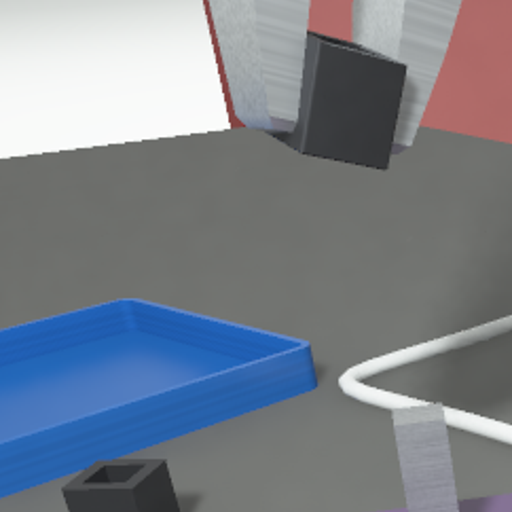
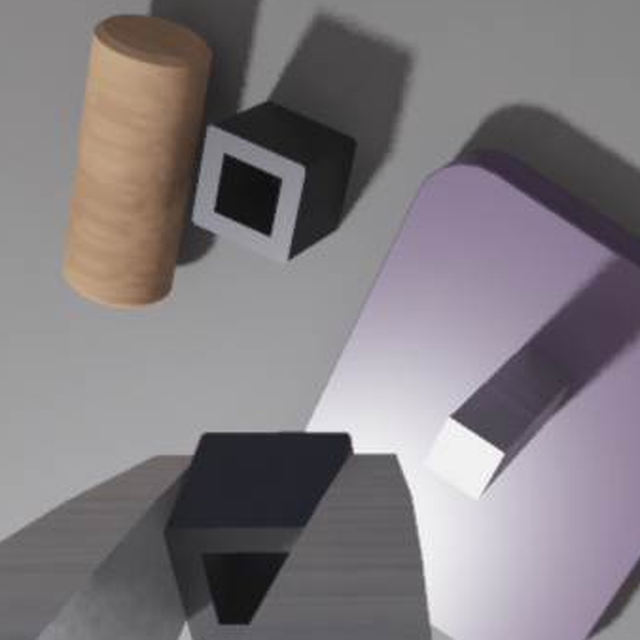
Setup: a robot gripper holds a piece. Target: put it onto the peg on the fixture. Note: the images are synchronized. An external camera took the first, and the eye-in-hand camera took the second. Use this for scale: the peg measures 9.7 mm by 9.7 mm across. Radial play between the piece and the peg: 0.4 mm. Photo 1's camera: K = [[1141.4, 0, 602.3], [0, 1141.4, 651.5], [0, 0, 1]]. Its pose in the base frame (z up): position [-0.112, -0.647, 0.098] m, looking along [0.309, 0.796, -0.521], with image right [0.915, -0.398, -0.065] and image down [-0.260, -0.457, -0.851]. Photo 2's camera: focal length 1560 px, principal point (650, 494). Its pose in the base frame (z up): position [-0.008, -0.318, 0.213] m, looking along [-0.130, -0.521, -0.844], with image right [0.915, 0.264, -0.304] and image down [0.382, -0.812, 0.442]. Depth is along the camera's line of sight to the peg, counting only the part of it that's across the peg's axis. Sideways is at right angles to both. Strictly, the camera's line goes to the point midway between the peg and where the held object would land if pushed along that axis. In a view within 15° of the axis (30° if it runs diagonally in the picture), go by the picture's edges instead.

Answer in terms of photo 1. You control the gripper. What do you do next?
Swing the piece's back end 20.5 degrees to the left, pivoting on its leading end. Twist it 28.2 degrees clockwise, as seen from its back end. Move the piece 9.2 mm to the right and 14.8 mm nearer to the camera. Then guide it straight on.
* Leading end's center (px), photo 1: (323, 149)
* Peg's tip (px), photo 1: (418, 414)
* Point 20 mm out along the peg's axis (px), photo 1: (401, 308)
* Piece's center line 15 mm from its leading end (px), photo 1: (338, 59)
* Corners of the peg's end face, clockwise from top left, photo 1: (392, 409), (442, 402), (445, 419), (393, 425)
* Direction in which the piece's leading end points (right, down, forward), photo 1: [-0.29, 0.84, 0.46]
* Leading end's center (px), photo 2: (287, 490)
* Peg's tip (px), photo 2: (462, 459)
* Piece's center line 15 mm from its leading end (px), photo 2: (262, 573)
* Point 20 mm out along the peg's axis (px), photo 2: (403, 521)
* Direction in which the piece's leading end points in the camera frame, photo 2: [0.00, -0.62, 0.79]
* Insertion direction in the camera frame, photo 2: [0.30, -0.44, 0.84]
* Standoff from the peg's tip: 45.6 mm
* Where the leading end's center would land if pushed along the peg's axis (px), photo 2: (447, 349)
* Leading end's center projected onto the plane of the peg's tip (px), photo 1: (367, 396)

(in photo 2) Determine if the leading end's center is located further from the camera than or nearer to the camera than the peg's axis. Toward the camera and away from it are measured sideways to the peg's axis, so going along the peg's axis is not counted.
Nearer

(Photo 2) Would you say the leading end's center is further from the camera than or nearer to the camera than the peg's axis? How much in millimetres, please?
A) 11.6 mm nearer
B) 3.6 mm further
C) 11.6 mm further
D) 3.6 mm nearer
A
